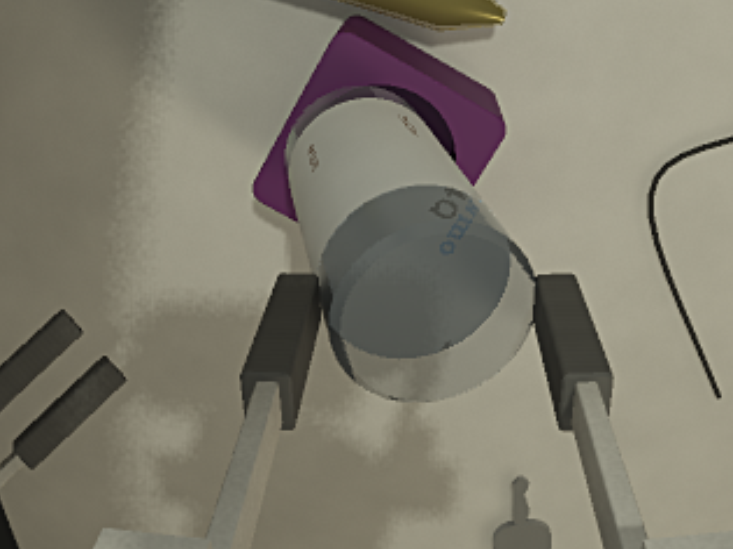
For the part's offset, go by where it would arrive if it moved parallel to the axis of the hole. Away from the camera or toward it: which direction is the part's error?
Toward the camera.
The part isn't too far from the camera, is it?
No, it isn't.
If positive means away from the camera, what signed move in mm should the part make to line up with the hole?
+1.7 mm
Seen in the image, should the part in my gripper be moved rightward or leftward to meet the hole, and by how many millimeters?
Rightward, 7.5 mm
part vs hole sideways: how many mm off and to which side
7.5 mm, left
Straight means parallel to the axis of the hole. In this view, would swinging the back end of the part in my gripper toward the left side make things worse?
No
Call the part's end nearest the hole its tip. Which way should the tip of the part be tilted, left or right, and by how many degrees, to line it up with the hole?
Right, 15 degrees
